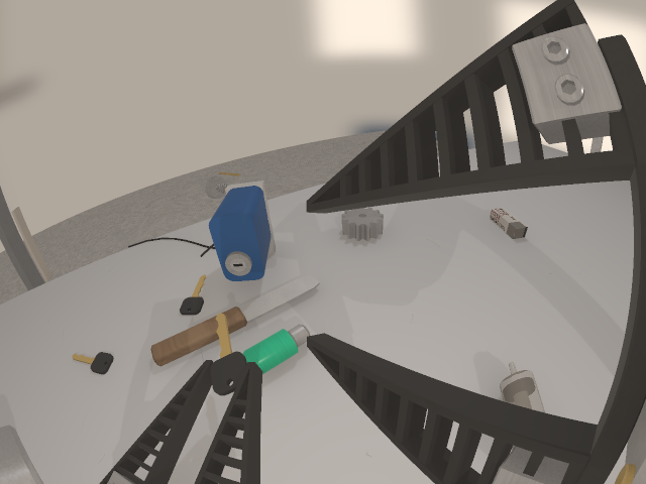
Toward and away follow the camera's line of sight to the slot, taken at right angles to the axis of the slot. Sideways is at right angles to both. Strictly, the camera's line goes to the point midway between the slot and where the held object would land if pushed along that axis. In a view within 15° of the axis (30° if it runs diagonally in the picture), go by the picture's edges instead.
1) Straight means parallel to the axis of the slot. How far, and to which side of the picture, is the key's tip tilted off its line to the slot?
16° to the left
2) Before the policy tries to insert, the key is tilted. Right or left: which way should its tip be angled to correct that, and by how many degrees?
Right, 16 degrees
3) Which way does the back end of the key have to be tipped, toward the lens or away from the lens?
Away from the lens
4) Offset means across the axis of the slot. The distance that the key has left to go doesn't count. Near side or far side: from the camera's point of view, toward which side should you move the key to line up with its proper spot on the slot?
Far side
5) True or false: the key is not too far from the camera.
True
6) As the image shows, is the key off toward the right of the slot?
No
